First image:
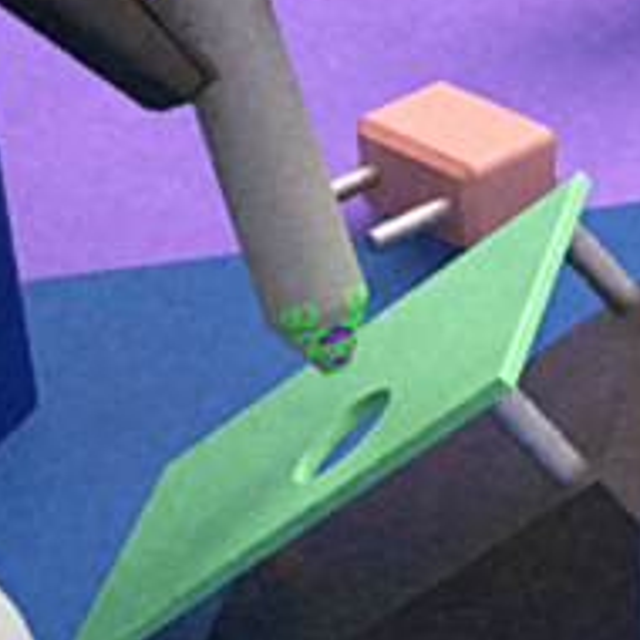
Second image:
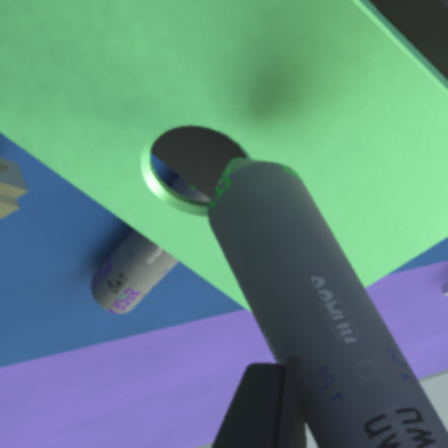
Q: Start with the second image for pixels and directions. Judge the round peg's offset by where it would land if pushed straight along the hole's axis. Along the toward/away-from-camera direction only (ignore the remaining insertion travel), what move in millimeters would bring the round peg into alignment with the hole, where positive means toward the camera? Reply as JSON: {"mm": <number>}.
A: {"mm": -7.1}
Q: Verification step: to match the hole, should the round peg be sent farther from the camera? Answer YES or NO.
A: YES
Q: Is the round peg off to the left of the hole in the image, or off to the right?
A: It's off to the right.
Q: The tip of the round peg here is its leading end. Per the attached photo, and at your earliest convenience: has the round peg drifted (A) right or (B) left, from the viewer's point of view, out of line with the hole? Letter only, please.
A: A
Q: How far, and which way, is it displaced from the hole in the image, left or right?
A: 5.2 mm right
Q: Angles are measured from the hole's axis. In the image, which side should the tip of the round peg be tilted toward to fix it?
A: Right
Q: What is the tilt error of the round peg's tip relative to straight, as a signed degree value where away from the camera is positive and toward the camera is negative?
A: +9°
